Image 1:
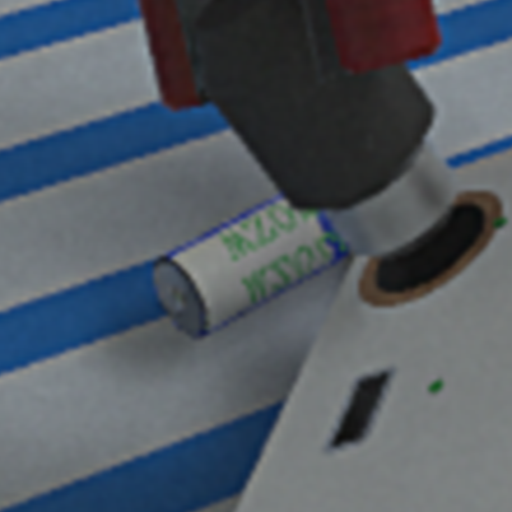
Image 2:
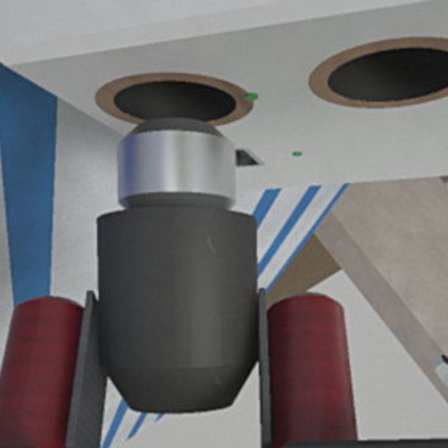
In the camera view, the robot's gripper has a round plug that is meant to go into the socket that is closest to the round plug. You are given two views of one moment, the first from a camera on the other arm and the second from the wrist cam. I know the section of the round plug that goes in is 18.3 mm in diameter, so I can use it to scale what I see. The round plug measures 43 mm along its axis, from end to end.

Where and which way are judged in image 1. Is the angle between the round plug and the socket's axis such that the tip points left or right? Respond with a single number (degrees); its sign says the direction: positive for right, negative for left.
0

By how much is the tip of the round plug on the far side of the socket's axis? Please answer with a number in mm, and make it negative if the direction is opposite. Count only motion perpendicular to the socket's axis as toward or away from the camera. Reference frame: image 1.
-0.1

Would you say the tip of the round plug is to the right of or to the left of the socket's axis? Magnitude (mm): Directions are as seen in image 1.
left, 0.1 mm
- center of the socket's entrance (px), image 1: (429, 247)
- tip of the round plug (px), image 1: (413, 226)
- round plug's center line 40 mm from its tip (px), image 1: (255, 9)
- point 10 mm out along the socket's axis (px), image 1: (392, 195)
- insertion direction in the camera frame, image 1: [0.55, 0.76, 0.35]
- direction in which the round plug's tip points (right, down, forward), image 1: [0.55, 0.76, 0.35]
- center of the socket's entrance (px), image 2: (175, 104)
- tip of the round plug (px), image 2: (176, 131)
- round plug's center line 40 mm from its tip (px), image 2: (181, 387)
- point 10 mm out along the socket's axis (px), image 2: (177, 168)
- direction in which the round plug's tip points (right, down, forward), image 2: [-0.02, -1.00, -0.01]
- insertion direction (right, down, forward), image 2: [-0.02, -1.00, -0.01]
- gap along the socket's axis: 4.2 mm
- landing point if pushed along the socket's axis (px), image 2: (176, 104)
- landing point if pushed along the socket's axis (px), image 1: (429, 248)
